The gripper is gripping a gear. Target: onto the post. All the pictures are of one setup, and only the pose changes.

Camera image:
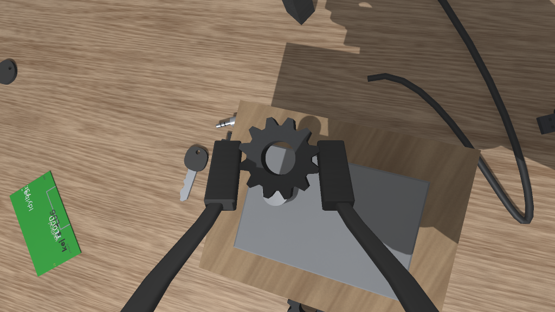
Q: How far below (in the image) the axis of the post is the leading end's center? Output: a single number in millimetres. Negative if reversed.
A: -15.0
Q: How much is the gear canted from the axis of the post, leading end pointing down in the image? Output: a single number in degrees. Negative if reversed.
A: -3.1
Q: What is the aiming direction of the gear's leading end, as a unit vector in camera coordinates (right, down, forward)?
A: [0.16, 0.01, 0.99]

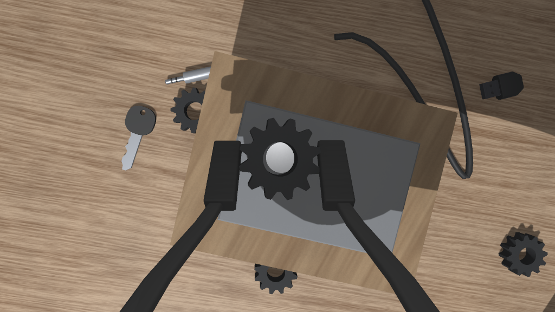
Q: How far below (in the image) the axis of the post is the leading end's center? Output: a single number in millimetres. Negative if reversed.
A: 0.1
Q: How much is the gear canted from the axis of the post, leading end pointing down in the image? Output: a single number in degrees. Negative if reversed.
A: 1.2
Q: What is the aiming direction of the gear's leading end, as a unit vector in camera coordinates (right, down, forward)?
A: [-0.10, -0.03, 0.99]

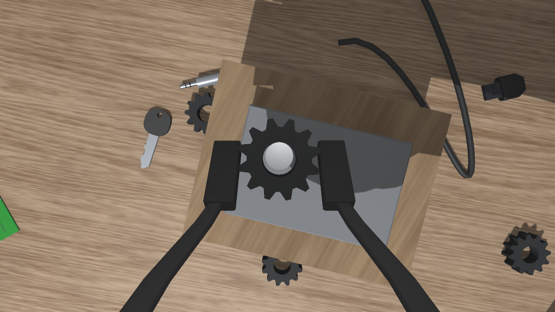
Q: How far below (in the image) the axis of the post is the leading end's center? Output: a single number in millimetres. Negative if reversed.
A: 0.0
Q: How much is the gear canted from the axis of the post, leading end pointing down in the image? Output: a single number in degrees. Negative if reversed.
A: 0.0
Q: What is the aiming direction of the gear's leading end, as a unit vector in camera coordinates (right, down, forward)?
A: [0.01, -0.05, 1.00]

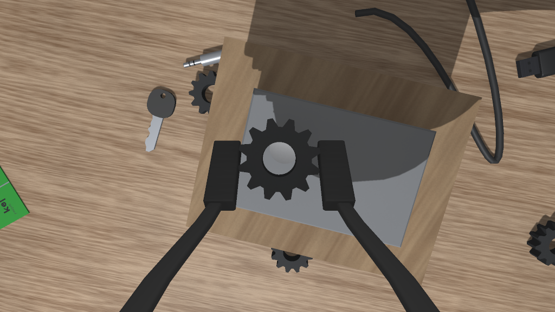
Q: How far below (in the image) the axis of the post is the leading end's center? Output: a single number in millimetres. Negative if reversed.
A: 3.6
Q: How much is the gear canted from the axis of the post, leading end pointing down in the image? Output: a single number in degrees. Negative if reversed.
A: 5.1
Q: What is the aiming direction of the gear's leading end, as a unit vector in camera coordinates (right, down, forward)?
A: [0.01, -0.05, 1.00]

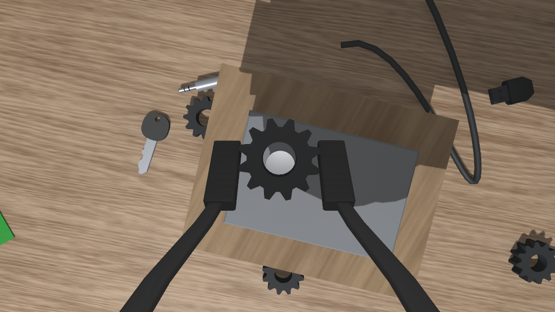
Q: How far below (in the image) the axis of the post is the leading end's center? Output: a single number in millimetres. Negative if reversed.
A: -3.8
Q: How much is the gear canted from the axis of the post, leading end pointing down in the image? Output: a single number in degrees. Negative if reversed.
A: 0.0
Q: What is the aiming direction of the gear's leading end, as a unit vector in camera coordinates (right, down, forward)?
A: [0.01, -0.05, 1.00]

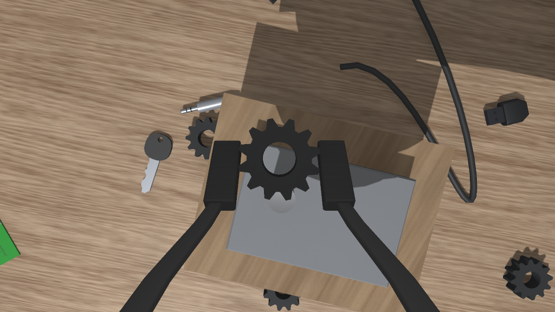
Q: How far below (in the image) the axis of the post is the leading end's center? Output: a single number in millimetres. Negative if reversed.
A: -20.4
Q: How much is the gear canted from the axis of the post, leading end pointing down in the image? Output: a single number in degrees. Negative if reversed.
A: 0.5
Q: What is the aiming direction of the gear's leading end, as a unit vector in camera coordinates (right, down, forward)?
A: [0.01, -0.05, 1.00]

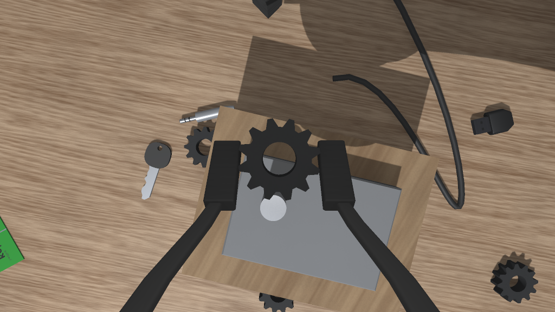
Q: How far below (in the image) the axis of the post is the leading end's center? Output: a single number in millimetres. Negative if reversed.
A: -26.4
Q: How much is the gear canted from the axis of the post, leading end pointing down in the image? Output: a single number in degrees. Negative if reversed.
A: 0.0
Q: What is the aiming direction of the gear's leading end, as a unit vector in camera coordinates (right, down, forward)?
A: [0.01, -0.05, 1.00]

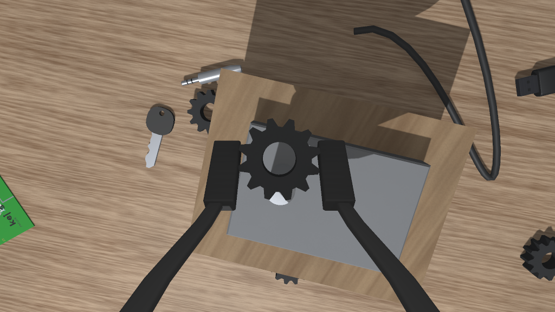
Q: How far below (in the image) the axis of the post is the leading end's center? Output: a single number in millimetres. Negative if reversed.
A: -15.3
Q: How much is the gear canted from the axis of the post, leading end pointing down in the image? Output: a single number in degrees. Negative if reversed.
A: 8.2
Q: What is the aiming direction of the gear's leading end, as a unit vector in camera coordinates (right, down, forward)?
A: [0.01, -0.05, 1.00]
